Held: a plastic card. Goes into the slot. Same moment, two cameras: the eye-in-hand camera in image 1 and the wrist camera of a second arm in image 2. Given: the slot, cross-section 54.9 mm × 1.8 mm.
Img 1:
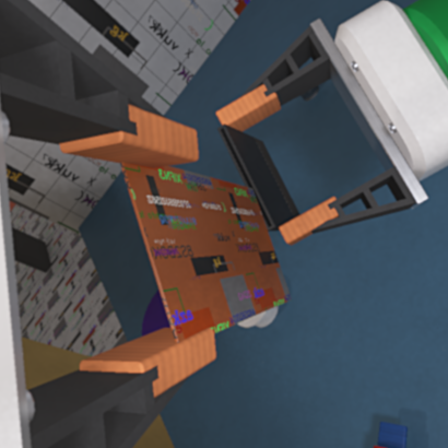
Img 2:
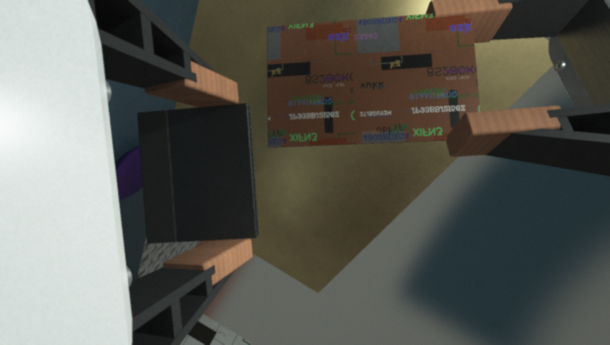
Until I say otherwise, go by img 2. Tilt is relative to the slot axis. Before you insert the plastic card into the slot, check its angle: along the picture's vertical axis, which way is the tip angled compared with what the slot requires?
Up
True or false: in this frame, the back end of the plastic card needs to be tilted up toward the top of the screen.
True
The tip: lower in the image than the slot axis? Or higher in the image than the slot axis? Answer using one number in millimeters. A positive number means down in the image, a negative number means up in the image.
-35.5
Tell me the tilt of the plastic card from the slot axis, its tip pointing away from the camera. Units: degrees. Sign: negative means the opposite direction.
+1
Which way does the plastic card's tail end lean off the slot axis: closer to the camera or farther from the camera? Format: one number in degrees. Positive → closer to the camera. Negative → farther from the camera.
+1
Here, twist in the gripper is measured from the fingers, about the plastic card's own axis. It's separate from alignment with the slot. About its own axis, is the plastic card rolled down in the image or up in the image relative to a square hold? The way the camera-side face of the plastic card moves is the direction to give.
down
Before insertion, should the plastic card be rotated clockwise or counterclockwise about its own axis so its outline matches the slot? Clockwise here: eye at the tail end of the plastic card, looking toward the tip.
counterclockwise
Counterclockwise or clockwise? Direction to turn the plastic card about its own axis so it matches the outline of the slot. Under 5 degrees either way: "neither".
counterclockwise
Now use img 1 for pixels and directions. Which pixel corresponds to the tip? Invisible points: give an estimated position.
(271, 243)
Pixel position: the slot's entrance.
(245, 176)
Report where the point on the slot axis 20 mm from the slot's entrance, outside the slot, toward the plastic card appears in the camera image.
(225, 172)
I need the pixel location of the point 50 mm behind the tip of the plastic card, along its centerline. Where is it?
(216, 245)
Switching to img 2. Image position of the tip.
(267, 86)
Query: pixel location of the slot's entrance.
(253, 170)
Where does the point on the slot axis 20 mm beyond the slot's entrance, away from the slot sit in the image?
(299, 167)
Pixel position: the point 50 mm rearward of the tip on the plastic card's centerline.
(385, 78)
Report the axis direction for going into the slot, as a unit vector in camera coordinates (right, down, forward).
[-1.00, 0.07, 0.07]
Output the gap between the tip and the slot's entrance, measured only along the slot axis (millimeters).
8.7 mm
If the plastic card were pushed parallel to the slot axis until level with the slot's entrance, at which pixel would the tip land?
(247, 87)
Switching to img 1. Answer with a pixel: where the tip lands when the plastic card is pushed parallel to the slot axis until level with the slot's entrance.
(278, 242)
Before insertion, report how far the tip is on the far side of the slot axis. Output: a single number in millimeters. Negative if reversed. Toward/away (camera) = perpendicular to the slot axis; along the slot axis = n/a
-19.1
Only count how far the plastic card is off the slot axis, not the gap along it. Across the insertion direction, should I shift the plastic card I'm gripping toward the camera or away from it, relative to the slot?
I should shift it away from the camera.
